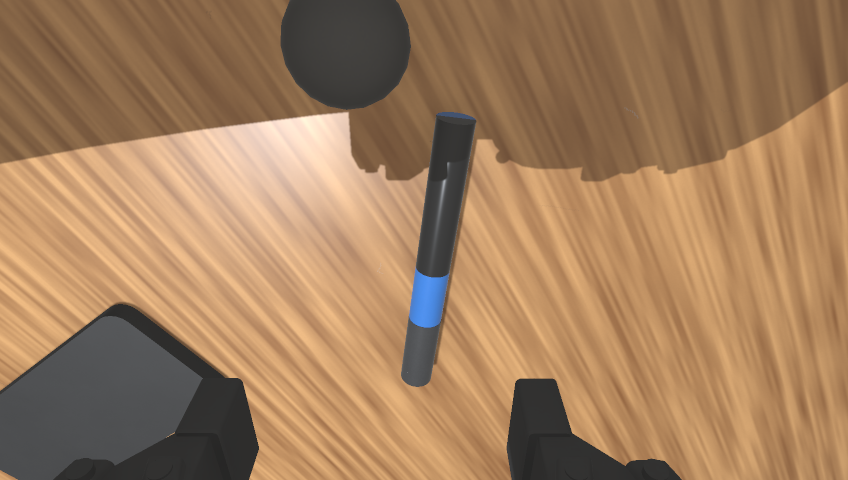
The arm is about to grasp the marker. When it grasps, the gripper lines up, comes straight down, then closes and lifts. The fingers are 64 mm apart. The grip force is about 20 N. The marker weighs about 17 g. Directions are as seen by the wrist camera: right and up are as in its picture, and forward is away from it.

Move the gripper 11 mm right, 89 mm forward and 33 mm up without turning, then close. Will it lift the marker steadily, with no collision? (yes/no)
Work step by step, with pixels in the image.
Open fingertips: [350, 264] and [500, 264]
Their height above the table: 23 mm
Way in: clear.
Between the pads: nothing. They close 7 mm short of it.
Answer: no
